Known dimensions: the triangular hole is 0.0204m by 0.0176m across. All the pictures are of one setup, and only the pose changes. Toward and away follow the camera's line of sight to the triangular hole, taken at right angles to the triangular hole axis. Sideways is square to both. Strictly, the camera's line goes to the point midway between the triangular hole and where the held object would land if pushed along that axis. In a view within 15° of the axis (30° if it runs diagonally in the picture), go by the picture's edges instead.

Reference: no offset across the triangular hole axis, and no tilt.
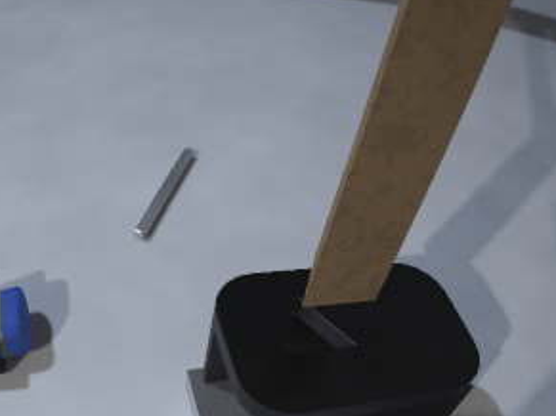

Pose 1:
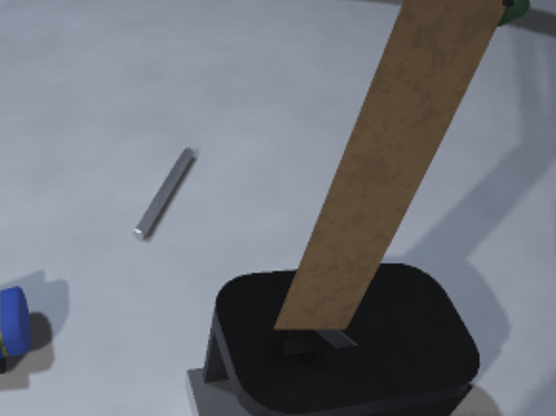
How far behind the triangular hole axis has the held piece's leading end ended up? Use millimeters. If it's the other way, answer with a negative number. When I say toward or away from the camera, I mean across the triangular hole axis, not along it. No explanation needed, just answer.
-2.0
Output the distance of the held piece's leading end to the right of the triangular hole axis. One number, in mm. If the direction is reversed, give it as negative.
-3.8
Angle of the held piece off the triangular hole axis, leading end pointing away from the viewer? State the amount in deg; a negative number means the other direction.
-5.3
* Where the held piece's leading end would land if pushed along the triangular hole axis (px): (297, 331)

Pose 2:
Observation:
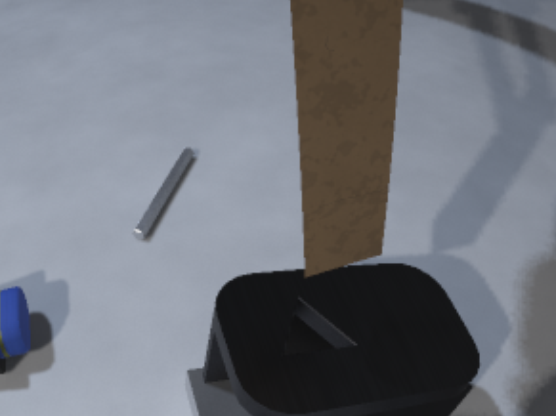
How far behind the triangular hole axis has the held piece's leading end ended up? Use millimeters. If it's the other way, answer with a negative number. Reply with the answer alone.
4.5
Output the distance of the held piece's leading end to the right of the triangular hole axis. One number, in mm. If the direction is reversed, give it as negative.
-2.4
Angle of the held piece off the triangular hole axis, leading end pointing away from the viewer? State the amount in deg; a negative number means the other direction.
9.0
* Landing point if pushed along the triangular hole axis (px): (309, 316)

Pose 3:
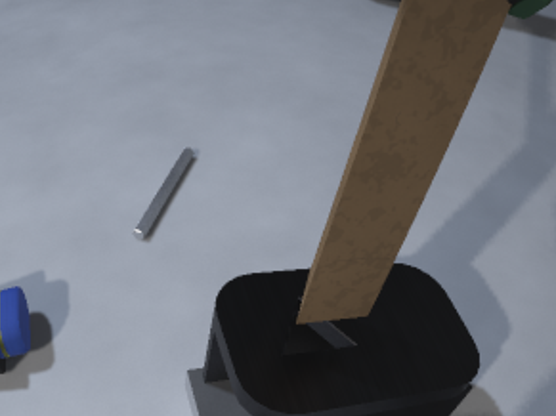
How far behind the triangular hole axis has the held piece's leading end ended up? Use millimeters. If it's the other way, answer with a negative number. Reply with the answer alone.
0.1
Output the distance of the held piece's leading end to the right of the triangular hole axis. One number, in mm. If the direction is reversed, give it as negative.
0.0
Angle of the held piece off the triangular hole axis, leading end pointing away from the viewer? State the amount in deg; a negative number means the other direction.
0.3
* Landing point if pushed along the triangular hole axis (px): (313, 331)

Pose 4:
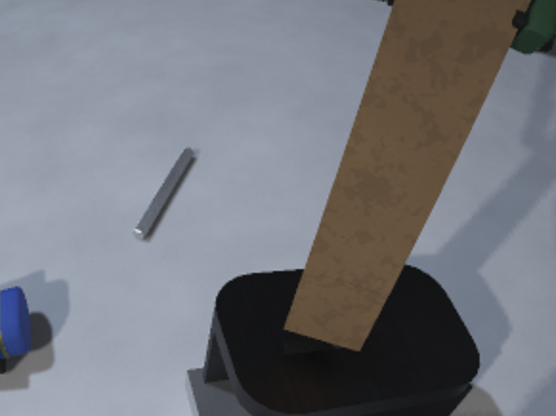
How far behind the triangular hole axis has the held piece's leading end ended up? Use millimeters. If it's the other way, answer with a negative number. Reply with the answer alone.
-2.6
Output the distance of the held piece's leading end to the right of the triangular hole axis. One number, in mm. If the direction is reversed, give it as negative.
2.0
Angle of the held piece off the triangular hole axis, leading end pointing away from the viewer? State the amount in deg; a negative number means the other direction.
0.1
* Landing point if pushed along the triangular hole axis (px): (317, 341)

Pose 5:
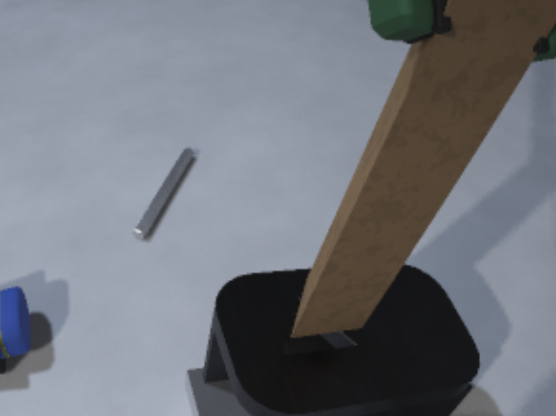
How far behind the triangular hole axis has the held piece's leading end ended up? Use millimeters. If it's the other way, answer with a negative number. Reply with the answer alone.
0.0
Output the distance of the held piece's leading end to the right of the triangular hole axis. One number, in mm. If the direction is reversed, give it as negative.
0.0
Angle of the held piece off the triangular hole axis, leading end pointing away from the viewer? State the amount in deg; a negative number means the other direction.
7.8
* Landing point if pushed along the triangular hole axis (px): (313, 331)

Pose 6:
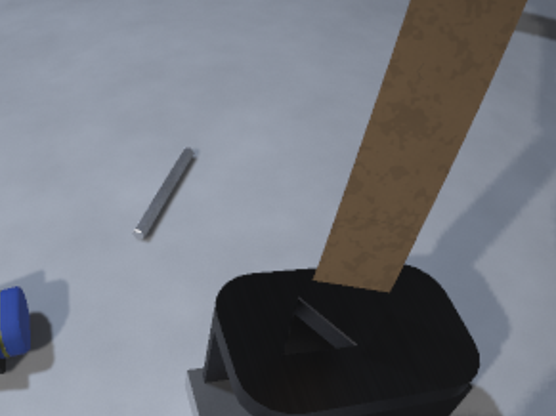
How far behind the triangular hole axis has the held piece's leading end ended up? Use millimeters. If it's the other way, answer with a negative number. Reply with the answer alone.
6.5
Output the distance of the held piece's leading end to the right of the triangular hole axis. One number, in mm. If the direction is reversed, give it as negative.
2.7
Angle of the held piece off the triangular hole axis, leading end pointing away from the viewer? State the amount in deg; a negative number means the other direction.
0.0
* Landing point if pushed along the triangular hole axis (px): (329, 318)

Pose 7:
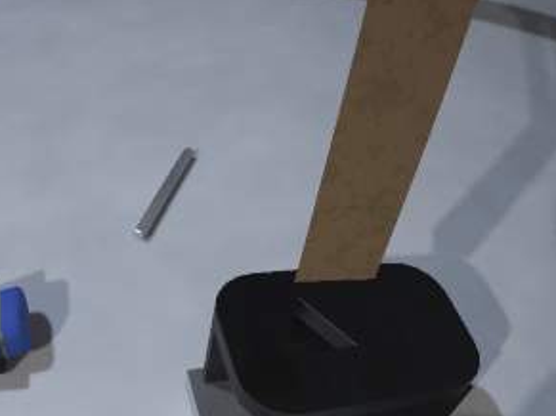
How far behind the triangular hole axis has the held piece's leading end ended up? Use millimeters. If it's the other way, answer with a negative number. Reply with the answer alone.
-1.2
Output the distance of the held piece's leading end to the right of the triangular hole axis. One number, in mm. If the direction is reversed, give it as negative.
-2.6
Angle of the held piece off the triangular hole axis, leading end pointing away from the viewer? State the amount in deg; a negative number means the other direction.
-1.2
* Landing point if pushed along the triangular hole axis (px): (302, 331)
